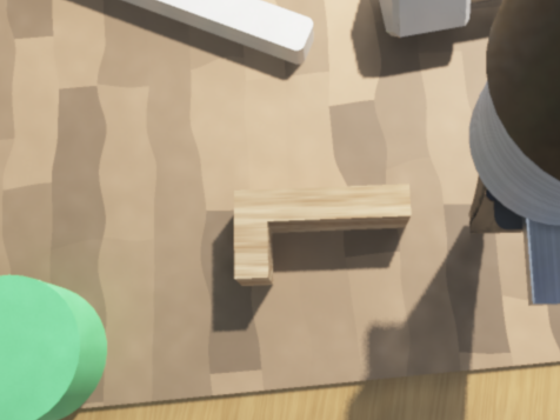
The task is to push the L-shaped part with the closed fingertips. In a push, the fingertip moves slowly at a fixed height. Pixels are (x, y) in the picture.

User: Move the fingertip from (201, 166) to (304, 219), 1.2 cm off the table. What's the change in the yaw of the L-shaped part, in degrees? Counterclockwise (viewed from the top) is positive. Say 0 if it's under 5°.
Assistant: 18
